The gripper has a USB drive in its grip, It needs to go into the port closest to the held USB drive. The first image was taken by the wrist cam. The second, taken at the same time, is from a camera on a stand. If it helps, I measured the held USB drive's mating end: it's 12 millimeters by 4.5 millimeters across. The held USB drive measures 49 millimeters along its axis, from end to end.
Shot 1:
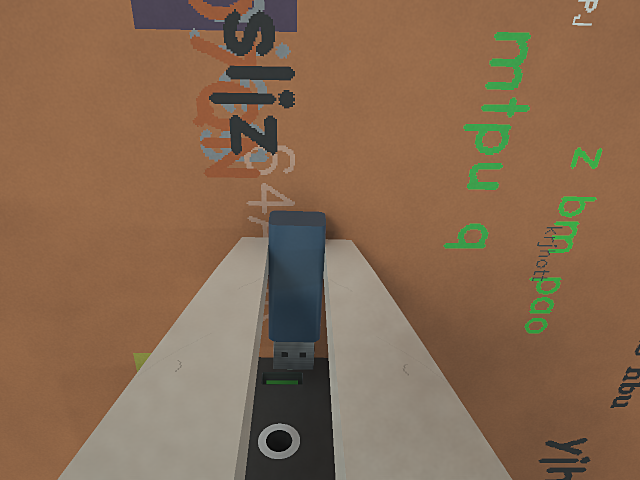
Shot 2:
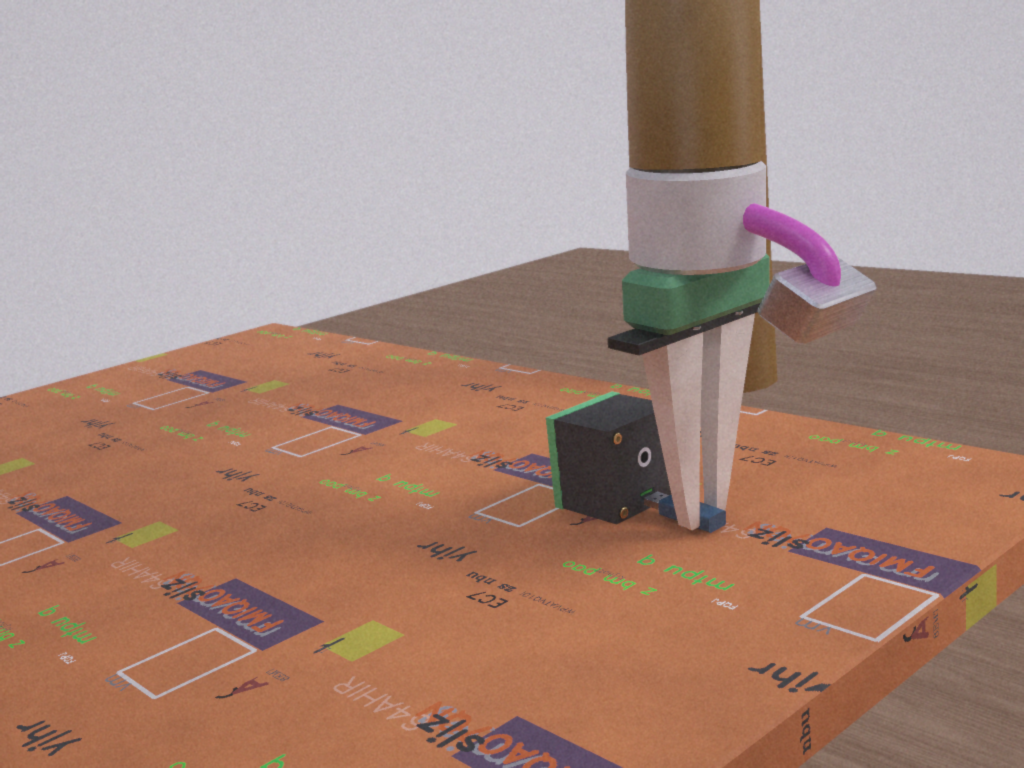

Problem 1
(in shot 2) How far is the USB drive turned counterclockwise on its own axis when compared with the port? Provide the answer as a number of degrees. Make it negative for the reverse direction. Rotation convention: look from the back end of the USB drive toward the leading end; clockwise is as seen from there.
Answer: 0

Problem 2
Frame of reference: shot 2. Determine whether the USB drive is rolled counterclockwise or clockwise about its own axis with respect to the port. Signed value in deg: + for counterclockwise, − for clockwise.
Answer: 0

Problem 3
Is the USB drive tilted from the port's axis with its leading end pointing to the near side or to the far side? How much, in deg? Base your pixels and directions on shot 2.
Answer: near side, 1°

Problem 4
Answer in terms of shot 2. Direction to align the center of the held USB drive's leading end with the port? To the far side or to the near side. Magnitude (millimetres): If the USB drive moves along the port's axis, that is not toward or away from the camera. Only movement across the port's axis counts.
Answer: far side, 3 mm

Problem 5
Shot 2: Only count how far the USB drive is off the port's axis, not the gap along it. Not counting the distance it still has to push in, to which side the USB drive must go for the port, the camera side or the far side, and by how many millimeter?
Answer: To the far side, 3 mm.

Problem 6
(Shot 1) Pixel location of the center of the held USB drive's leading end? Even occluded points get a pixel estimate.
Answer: [293, 364]

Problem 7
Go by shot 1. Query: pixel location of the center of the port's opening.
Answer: [282, 378]

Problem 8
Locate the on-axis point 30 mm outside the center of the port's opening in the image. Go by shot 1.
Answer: [282, 299]

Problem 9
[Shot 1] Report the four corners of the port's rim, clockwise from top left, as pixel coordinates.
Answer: [262, 371], [303, 372], [303, 384], [260, 384]

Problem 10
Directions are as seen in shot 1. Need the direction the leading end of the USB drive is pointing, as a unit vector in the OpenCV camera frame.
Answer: [-0.04, 0.89, 0.45]

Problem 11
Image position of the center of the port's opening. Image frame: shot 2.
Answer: [647, 494]

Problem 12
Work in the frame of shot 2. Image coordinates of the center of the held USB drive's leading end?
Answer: [650, 498]

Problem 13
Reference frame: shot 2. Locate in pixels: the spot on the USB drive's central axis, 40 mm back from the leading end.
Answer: [705, 517]

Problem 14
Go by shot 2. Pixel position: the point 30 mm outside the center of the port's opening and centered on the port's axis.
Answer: [687, 504]

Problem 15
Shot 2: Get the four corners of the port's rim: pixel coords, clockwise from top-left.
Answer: [639, 493], [654, 486], [655, 494], [640, 501]

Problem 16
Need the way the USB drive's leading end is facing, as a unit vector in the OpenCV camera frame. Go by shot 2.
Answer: [-0.67, -0.19, 0.72]

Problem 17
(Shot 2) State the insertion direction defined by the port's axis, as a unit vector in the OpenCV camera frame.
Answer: [-0.67, -0.13, 0.73]

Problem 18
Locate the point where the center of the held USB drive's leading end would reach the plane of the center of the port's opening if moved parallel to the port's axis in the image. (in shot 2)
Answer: [643, 496]

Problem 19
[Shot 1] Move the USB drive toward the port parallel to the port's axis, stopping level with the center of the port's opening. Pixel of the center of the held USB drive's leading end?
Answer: [293, 377]

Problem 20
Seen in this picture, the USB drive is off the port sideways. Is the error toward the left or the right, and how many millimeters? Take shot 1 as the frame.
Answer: Toward the right, 3 mm
